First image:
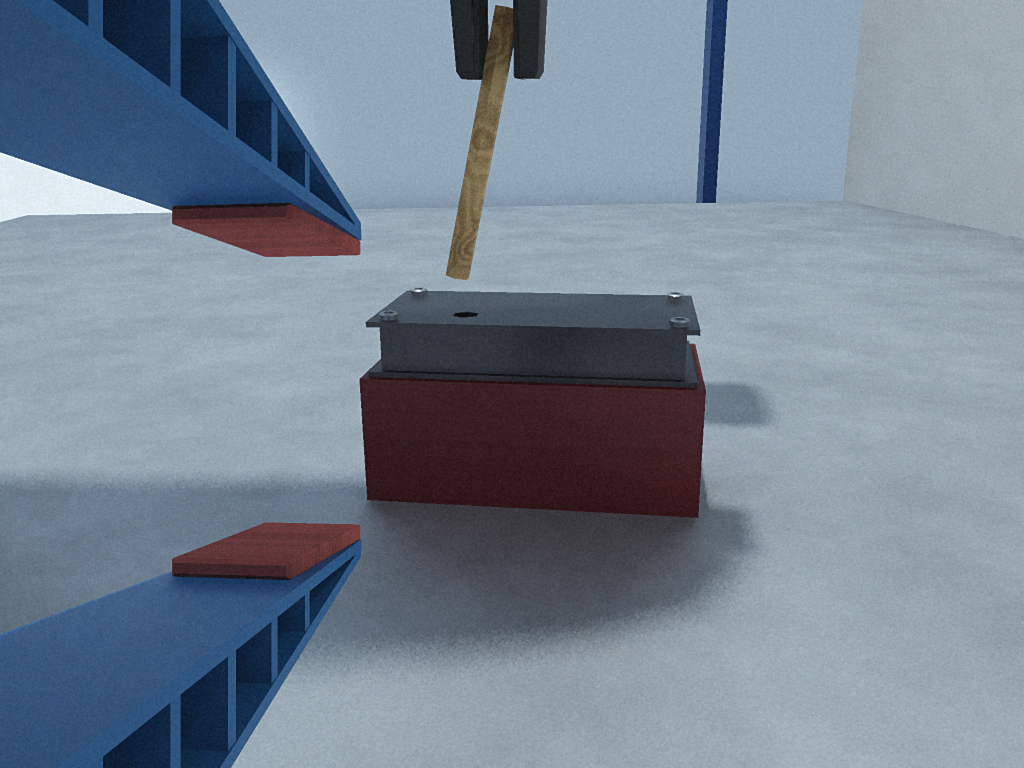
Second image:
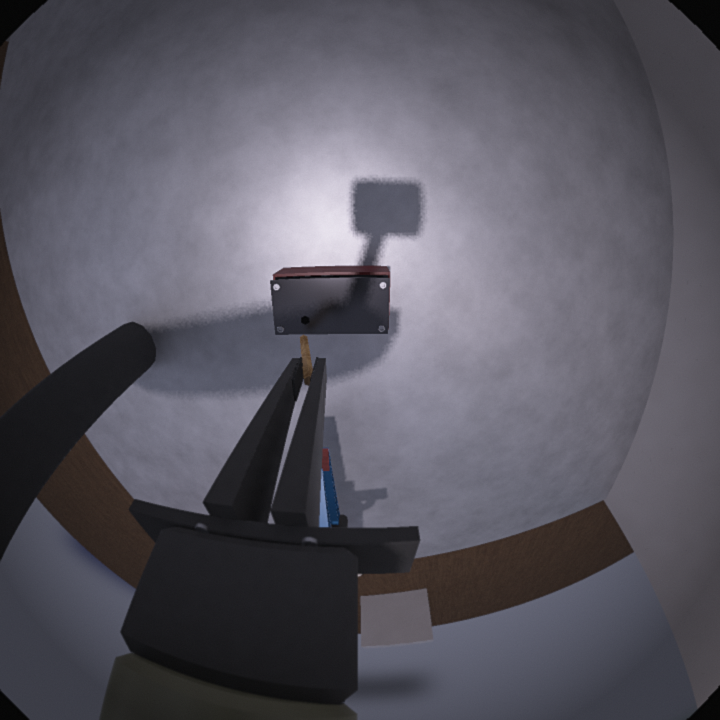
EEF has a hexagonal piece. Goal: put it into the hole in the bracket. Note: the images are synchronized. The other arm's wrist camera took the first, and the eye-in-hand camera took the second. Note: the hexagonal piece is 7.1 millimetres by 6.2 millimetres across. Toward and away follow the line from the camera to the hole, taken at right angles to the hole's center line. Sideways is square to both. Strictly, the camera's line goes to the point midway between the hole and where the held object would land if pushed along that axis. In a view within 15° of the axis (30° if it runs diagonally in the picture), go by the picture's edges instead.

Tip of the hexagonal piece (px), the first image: [457, 276]
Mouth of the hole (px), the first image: [465, 314]
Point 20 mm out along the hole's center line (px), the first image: [463, 248]
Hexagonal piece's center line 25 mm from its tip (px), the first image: [473, 189]
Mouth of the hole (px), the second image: [305, 320]
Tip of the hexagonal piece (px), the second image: [303, 338]
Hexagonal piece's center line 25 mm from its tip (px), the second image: [305, 350]
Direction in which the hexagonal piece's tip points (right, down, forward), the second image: [-0.21, -0.43, 0.88]
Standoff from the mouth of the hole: 1.36 cm
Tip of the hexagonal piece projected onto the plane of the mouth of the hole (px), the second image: [306, 332]
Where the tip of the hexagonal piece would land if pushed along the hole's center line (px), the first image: [458, 323]

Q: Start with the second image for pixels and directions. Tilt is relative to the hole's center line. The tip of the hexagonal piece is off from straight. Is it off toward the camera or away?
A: away

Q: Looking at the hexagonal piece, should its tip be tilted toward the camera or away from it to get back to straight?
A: toward

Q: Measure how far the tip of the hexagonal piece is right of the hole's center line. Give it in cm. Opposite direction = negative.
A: 0.53

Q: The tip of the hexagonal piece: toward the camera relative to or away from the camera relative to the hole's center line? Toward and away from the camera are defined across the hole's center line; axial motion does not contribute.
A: Away

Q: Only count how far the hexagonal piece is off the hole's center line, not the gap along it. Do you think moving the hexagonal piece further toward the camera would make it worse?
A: No

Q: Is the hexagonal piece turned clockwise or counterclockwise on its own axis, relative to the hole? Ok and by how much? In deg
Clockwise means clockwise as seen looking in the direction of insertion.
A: 0°

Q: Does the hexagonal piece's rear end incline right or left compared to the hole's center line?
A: Right

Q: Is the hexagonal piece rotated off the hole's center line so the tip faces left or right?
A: Left
